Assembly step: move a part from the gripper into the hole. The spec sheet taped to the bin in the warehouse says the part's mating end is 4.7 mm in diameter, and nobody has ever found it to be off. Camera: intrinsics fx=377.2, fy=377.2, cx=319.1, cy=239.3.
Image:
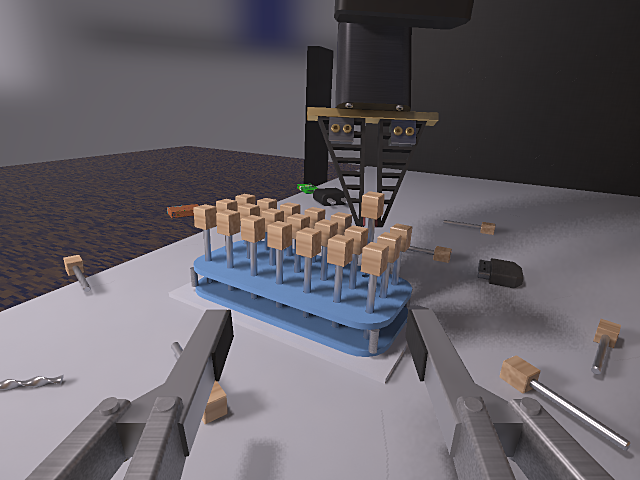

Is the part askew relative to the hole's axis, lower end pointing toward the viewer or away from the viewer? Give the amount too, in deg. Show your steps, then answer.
If it were straight, the part would be seen about 65° from end-on
It's seen about 61° from end-on
Its tail end leans 65 - 61 = 4° toward the viewer, so its lower end points away from the viewer
So: 4° away
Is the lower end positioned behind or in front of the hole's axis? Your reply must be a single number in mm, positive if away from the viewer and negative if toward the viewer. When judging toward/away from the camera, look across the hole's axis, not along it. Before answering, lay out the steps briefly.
Lower end at (367, 274), hole at (365, 275)
Gap along the axis ≈ 0.3 mm
Pushed straight in, it lands at (367, 274)
Its miss has a component of 1.5 px away from the viewer
Scale that way ≈ 0.6 px/mm
Offset = 1.5 / 0.6 = 2.5 mm
So: 2.5
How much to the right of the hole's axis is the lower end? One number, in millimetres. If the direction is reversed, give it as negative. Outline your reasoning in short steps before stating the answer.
Lower end at (367, 274), hole at (365, 275)
Gap along the axis ≈ 0.3 mm
Pushed straight in, it lands at (367, 274)
Its miss has a component of 2.2 px to the right
Scale that way ≈ 1.42 px/mm
Offset = 2.2 / 1.42 = 1.5 mm
So: 1.5
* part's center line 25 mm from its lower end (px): (370, 242)
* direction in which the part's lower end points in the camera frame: [-0.01, 0.91, 0.41]
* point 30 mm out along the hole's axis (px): (369, 236)
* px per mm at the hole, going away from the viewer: 0.6
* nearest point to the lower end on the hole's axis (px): (365, 275)
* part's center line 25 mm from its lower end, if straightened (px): (370, 241)
